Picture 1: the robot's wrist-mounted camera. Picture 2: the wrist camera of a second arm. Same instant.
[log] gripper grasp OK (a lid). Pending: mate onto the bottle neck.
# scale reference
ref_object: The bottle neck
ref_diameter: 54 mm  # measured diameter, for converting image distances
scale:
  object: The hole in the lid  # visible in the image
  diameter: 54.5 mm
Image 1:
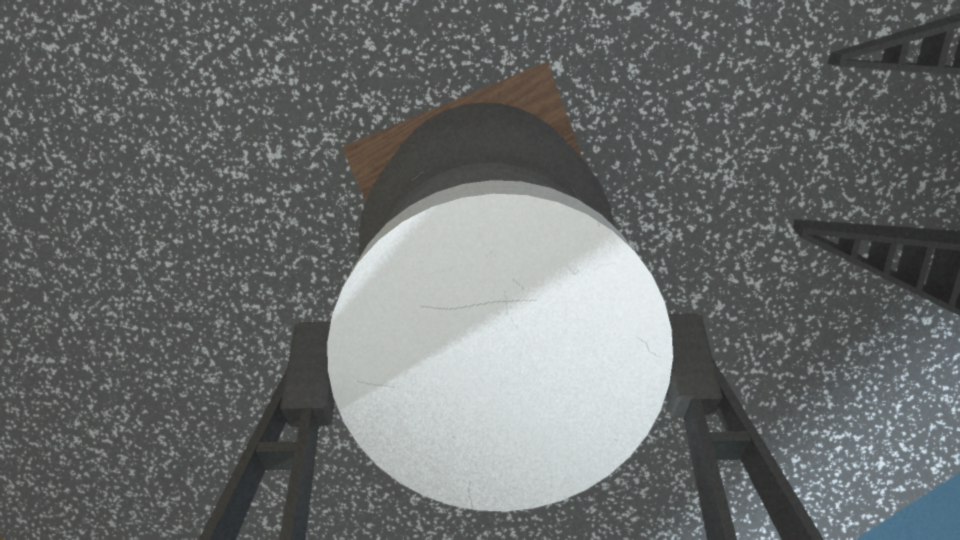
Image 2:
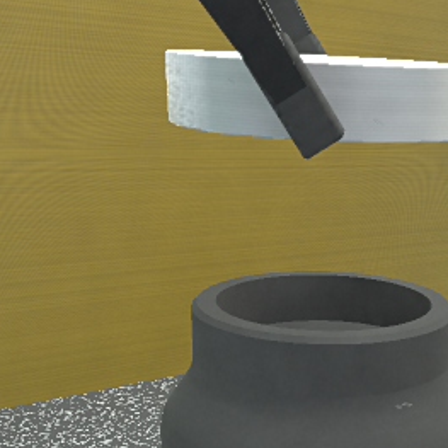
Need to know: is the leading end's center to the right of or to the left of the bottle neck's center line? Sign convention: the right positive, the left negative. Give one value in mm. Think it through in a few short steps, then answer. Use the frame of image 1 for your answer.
Leading end at [498, 336], bottle neck at [488, 280]
Gap along the axis ≈ 34.7 mm
Pushed straight on, it lands at [493, 279]
Its miss has a component of 5.5 px to the right
Scale that way ≈ 4.33 px/mm
Offset = 5.5 / 4.33 = 1.3 mm
Final answer: 1.3
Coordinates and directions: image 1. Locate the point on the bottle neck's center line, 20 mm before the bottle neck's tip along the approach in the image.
[490, 310]
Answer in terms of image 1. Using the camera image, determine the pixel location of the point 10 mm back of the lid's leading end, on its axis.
[499, 358]
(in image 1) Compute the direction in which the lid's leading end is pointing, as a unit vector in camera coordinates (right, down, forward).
[0.00, -0.30, 0.95]
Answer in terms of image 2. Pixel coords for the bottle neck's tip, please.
[325, 300]
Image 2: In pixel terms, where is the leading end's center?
[327, 125]
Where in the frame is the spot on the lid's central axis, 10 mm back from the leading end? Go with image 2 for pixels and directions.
[327, 70]
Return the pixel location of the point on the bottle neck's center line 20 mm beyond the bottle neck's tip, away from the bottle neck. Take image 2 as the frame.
[326, 202]
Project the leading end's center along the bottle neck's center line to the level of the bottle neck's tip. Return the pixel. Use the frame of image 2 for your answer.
[325, 301]
